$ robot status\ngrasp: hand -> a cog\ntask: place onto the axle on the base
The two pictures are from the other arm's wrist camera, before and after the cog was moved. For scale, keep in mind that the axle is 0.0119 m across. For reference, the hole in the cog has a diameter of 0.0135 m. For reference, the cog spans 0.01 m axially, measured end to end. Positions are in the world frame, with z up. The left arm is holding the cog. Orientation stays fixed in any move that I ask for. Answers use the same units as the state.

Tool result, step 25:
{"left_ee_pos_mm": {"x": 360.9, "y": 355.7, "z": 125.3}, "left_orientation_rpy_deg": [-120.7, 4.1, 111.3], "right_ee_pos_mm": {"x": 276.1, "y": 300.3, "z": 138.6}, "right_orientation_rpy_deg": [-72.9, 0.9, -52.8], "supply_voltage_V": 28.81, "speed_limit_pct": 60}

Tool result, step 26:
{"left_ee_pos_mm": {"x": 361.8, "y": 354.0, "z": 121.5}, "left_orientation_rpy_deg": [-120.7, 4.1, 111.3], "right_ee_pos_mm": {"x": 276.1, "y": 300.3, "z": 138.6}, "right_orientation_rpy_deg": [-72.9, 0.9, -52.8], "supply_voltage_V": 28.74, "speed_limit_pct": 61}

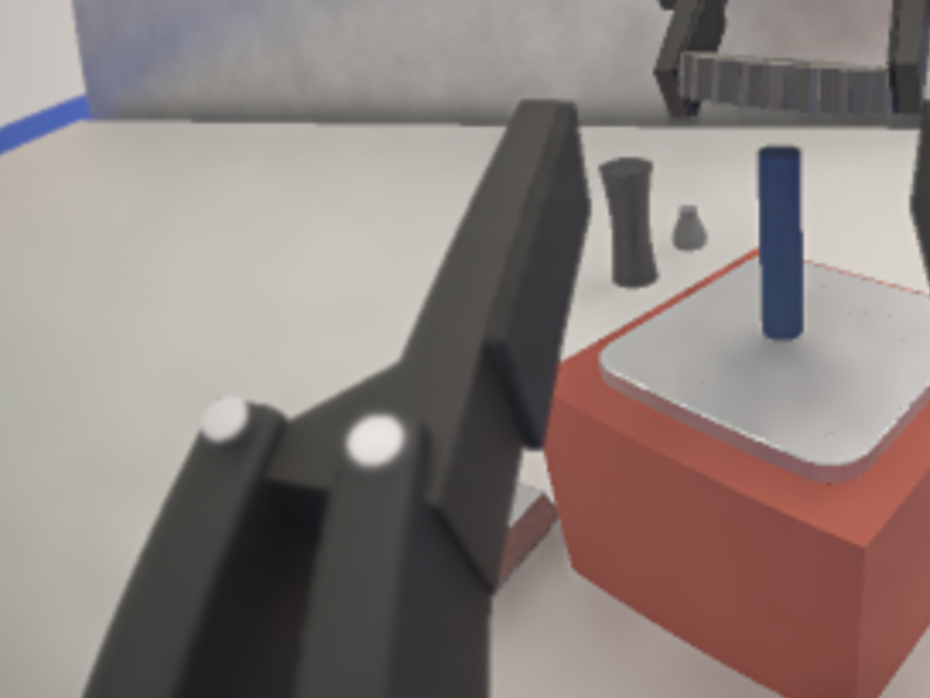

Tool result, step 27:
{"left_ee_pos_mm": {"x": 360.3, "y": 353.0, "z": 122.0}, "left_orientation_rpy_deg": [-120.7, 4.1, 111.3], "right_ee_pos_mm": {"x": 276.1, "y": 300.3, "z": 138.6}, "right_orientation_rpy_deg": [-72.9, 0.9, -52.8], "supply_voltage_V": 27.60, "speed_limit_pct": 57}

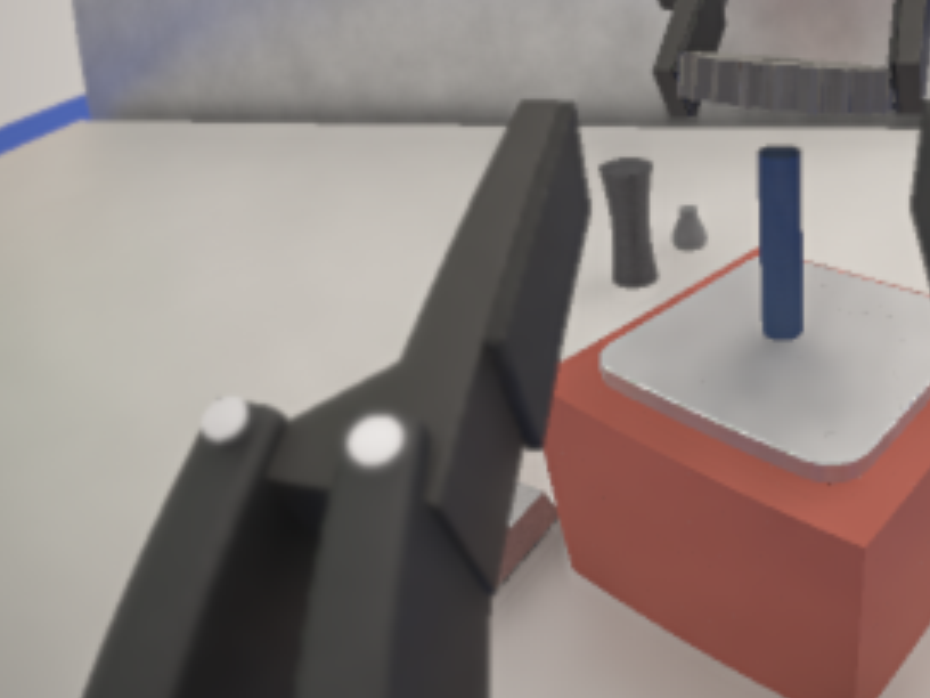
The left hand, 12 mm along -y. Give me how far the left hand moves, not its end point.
{"x": 0.0, "y": -12.0, "z": 0.0}
